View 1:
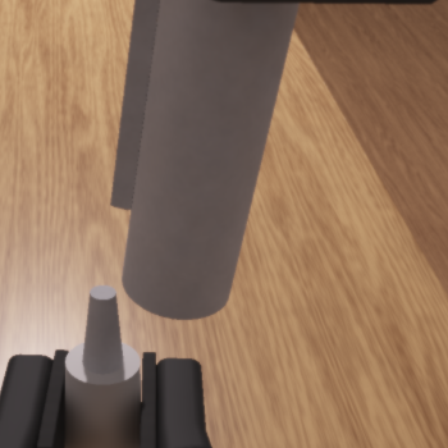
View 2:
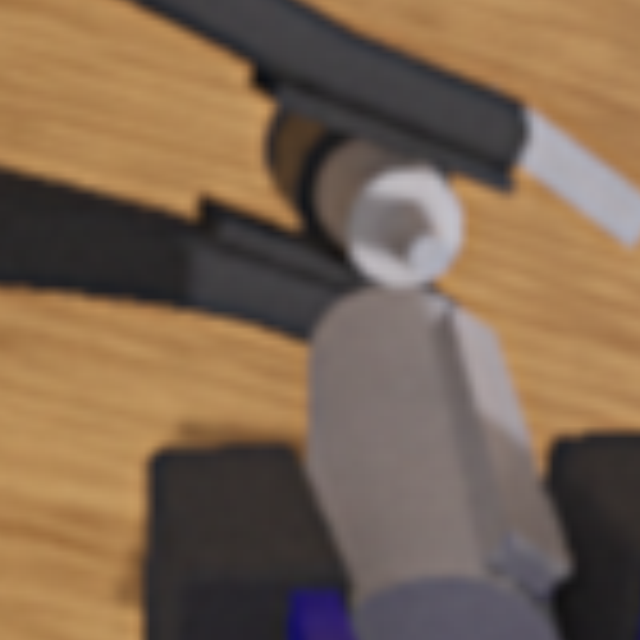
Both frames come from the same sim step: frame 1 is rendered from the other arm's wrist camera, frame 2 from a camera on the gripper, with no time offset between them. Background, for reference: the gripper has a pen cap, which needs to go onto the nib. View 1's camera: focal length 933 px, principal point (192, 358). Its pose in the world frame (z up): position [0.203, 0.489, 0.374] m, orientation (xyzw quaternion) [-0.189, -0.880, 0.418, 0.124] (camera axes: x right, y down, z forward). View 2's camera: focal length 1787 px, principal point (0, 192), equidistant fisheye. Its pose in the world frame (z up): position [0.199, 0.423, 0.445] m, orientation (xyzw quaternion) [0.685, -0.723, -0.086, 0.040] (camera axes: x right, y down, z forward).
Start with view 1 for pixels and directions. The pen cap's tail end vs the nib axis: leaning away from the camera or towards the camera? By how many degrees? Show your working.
If it were straight, the pen cap would be seen about 57° from end-on
It's seen about 53° from end-on
Its tail end leans 57 - 53 = 4° towards the camera, so its leading end points away from the camera
Answer: towards, 4 degrees
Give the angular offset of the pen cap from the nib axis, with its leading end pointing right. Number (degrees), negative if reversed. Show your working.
Leading end at (175, 286)
30 mm back along its center line: (217, 61)
If it were straight, that would be at (189, 49)
The difference has a component of 28.0 px right
At about 9.46 px/mm, that's 28.0 / 9.46 = 3.0 mm
Its tail end leans asin(3.0 / 30) = 6° that way, so its leading end points left
Answer: -6
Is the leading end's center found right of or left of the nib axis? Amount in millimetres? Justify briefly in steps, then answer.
Leading end at (175, 286), nib at (103, 292)
Gap along the axis ≈ 1.0 mm
Pushed straight on, it lands at (175, 292)
Its miss has a component of 72.4 px right
Scale that way ≈ 7.94 px/mm
Offset = 72.4 / 7.94 = 9.1 mm
Answer: right, 9.1 mm
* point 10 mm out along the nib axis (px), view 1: (103, 222)
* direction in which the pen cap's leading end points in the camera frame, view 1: [-0.16, 0.73, 0.66]
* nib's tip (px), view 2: (430, 257)
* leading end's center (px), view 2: (392, 365)
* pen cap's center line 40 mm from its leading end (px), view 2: (425, 589)
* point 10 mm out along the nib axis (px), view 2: (456, 286)
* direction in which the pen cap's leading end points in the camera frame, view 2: [0.16, -0.24, 0.96]
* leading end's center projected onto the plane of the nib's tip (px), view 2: (390, 362)
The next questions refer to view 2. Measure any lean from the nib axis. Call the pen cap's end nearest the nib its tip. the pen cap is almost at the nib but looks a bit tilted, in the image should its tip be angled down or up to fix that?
its tip should be angled down.
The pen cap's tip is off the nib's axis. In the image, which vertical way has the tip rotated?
Up
